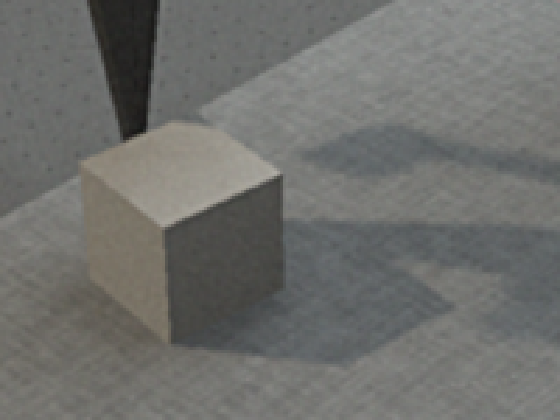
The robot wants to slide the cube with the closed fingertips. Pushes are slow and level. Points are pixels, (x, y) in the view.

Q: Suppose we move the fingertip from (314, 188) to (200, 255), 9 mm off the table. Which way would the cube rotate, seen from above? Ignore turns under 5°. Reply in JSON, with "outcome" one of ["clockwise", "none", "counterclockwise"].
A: {"outcome": "none"}
